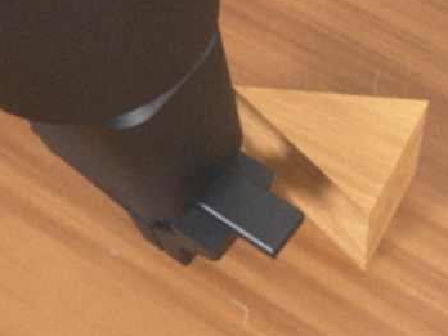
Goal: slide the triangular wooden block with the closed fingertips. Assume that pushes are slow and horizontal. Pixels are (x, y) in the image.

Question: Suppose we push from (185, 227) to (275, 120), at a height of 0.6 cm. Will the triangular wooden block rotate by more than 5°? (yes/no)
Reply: yes
